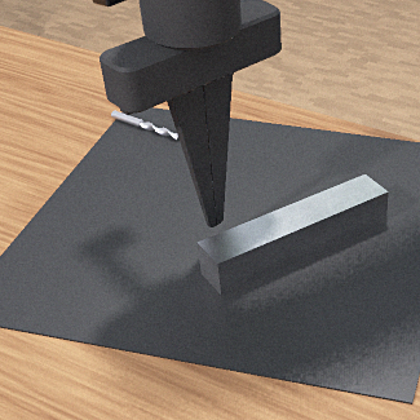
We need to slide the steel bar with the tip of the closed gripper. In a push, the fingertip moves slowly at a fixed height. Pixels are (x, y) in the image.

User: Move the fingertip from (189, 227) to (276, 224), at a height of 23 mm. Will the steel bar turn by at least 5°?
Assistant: Yes
